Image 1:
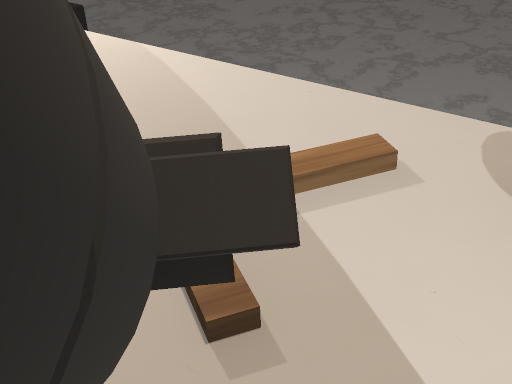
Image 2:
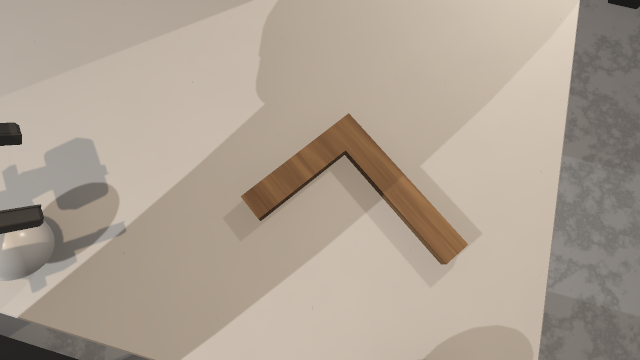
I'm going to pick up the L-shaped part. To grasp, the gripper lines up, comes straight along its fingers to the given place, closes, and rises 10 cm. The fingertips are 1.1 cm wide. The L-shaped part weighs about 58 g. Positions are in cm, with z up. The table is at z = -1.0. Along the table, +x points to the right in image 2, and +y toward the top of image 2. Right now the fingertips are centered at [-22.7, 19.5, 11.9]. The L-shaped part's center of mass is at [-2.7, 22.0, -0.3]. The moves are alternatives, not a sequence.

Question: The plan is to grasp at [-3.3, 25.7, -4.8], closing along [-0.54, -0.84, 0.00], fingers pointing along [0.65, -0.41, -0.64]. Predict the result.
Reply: A finger hits the table on the way in.

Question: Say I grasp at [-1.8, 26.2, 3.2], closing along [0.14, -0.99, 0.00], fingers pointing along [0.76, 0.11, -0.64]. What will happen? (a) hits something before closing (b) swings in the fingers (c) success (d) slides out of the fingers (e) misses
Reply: e
